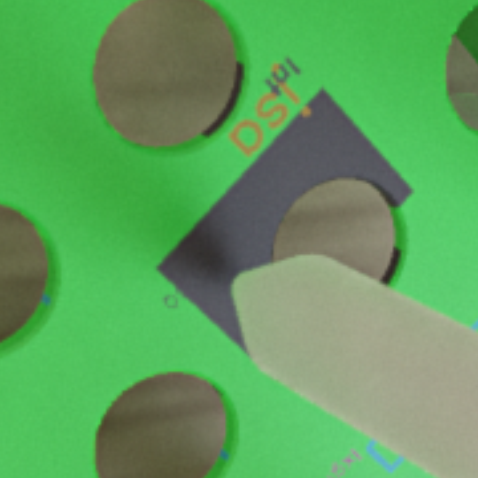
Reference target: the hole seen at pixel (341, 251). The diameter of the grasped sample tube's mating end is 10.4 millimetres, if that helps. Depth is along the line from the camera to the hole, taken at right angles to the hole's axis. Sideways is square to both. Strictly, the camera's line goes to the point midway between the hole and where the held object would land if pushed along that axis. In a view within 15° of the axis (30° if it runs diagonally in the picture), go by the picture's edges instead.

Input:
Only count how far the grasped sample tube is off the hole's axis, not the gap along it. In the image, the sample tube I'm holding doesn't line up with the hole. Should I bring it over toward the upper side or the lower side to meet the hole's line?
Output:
upper

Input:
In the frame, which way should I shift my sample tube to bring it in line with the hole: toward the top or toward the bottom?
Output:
top

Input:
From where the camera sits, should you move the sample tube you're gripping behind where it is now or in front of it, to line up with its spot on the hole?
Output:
Behind

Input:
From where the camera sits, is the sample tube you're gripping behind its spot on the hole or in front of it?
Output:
In front

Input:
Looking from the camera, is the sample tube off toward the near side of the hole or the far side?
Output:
Near side

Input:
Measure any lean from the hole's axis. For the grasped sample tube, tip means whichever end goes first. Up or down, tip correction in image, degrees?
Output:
Up 2°
